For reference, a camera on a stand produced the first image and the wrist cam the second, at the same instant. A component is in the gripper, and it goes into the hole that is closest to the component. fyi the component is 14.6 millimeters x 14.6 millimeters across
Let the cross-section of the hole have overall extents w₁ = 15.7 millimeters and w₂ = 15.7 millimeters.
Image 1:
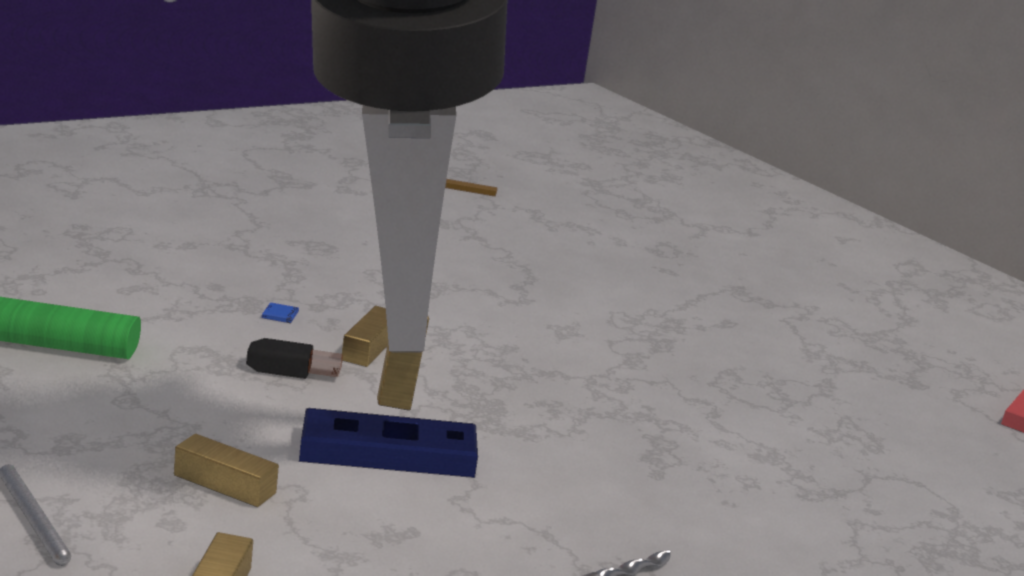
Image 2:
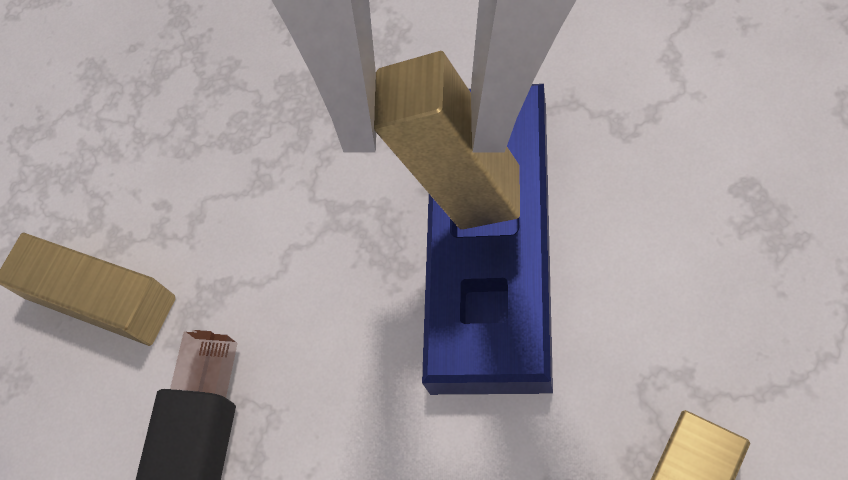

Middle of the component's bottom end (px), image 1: (393, 404)
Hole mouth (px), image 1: (401, 430)
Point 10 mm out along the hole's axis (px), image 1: (403, 410)
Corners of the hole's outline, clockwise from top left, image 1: (383, 419), (418, 423), (418, 440), (382, 437)
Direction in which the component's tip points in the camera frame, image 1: [-0.21, 0.97, 0.12]
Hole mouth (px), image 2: (484, 205)
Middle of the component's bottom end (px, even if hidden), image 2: (489, 197)
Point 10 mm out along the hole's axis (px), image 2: (479, 186)
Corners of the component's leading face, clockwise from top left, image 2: (462, 177), (518, 165), (518, 217), (461, 229)
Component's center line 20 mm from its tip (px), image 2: (453, 149)
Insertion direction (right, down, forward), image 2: [0.18, 0.40, 0.90]
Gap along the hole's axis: 13.8 mm
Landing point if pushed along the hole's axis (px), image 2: (496, 222)
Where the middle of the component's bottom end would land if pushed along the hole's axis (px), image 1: (390, 432)
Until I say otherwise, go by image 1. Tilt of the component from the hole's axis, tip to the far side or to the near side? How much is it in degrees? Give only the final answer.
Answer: 16° to the near side
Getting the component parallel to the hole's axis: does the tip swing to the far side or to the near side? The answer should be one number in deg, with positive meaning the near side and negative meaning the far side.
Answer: -16
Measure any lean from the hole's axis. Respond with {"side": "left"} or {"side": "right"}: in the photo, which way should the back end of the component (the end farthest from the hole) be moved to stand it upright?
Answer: {"side": "left"}
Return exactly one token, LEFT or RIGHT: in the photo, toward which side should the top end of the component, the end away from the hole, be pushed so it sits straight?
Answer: LEFT
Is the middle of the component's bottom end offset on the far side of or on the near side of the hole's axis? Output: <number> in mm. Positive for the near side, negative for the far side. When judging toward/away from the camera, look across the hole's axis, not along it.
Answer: 3.0
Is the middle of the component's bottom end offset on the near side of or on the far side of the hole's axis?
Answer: Near side
